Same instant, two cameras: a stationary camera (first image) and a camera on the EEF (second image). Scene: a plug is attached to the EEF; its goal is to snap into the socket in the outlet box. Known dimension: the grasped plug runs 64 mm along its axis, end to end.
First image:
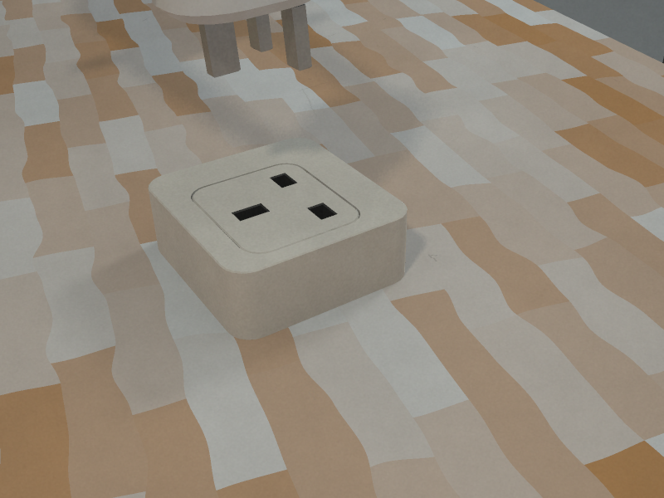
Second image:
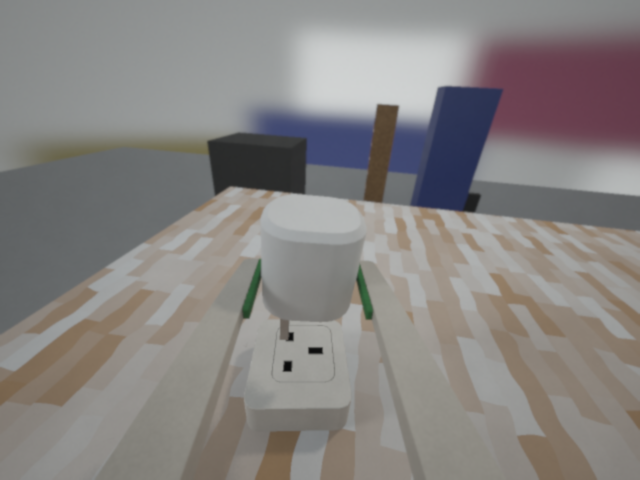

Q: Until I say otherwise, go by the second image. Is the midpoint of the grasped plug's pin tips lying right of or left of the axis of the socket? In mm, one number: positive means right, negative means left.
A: -0.5

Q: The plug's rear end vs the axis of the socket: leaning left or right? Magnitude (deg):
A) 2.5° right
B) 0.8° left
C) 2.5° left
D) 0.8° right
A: A

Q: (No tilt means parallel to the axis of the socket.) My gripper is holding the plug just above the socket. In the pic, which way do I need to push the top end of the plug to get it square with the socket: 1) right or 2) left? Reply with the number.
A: 2

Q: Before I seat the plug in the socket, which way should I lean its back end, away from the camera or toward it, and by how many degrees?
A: Away from the camera, by 3.9 degrees.

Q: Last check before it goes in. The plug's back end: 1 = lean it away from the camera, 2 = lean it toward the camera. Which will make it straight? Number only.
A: 1

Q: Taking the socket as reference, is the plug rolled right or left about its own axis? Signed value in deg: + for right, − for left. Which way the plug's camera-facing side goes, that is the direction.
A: -1.0

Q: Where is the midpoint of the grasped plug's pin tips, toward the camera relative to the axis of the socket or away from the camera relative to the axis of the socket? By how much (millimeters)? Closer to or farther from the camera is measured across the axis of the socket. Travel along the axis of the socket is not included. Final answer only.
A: toward, 10.1 mm

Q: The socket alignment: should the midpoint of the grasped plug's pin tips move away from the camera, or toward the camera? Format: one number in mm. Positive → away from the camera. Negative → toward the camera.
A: 10.1
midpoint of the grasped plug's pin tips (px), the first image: (249, 66)
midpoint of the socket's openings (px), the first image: (273, 204)
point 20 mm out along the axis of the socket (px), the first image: (269, 141)
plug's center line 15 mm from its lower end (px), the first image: (241, 10)
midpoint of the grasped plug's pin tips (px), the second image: (304, 318)
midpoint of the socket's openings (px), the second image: (303, 350)
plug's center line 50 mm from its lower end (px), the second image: (312, 239)
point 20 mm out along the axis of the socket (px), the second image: (304, 328)
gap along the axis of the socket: 38.1 mm
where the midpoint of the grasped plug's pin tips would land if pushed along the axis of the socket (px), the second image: (302, 364)
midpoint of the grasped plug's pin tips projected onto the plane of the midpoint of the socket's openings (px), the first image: (259, 189)

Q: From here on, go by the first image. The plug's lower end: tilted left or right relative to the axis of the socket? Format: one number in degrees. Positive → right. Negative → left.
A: 4.0

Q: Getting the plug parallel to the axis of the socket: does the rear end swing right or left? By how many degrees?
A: right, 4.0°
